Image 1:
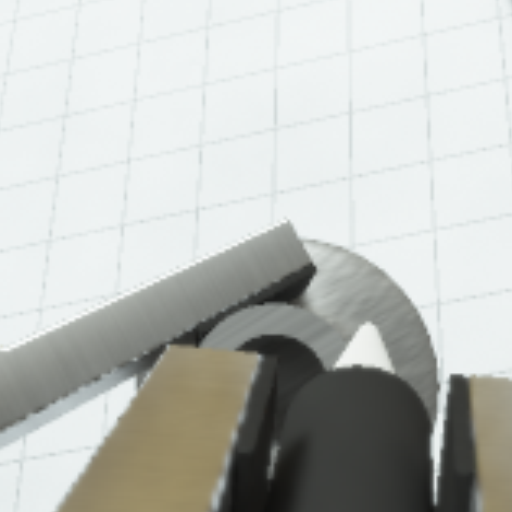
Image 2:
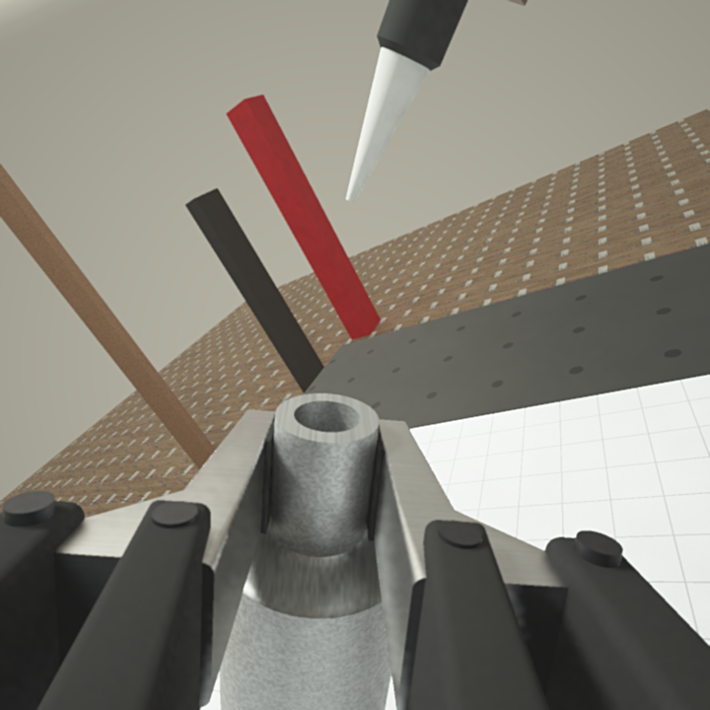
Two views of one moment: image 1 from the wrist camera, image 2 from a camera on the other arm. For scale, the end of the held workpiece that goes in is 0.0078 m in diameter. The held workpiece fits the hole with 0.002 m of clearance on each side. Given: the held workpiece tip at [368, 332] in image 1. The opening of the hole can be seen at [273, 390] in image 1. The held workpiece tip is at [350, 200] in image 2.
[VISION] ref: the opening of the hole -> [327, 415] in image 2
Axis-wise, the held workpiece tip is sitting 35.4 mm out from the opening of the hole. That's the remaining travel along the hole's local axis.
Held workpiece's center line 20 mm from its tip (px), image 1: [359, 421]
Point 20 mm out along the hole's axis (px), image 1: [258, 391]
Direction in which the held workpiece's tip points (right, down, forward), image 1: [-0.02, -0.20, 0.98]
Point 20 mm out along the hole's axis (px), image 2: [336, 303]
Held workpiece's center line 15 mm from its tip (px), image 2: [386, 107]
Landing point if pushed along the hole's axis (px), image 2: [333, 389]
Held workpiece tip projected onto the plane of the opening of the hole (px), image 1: [371, 343]

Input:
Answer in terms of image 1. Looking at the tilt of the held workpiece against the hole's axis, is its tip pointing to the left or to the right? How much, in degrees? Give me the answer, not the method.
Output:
1 degree right

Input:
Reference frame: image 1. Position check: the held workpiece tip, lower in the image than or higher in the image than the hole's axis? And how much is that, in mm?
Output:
4.9 mm higher

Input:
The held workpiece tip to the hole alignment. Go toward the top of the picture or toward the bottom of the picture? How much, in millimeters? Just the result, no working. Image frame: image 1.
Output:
4.9 mm down

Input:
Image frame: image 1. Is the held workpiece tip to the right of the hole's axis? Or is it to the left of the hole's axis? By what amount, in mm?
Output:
10.3 mm right

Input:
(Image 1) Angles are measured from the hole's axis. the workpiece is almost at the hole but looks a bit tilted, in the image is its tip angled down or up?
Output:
its tip is angled up.

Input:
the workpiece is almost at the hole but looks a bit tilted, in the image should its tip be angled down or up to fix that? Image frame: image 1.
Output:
its tip should be angled down.

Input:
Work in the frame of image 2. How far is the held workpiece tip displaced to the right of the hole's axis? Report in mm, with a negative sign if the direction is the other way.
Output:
0.7

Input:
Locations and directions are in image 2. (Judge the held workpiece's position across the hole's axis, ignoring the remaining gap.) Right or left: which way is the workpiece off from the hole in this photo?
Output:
It's off to the right.
